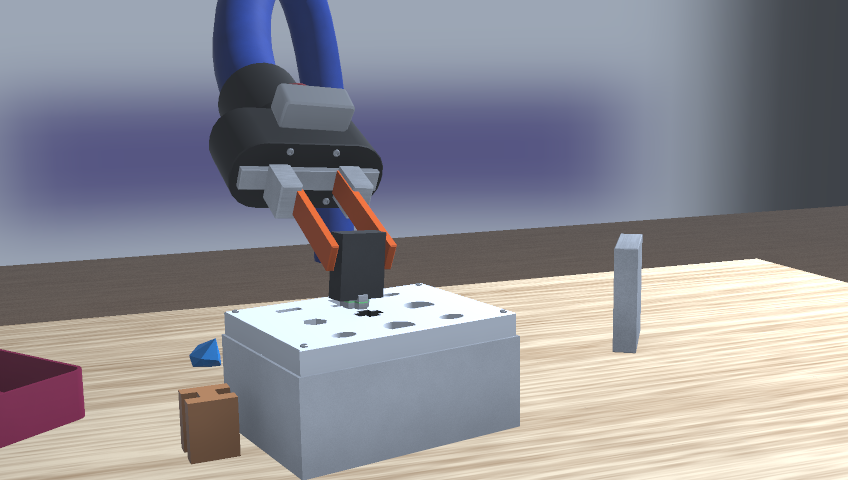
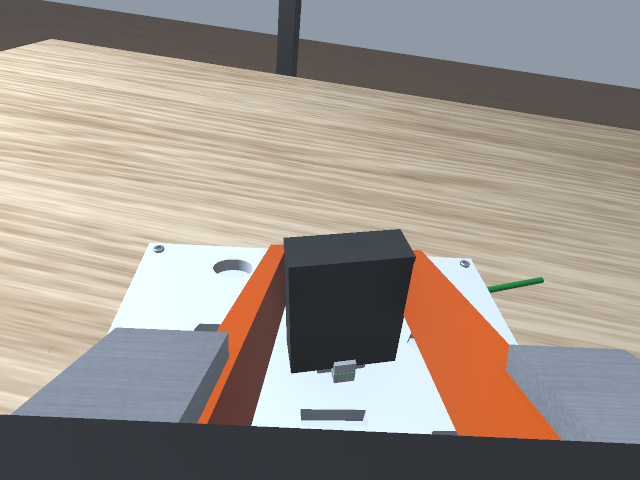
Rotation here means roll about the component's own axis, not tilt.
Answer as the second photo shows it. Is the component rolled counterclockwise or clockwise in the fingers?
Counterclockwise
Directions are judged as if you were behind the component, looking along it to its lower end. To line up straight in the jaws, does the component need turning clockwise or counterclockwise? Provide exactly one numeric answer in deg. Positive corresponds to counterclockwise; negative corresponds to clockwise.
-11
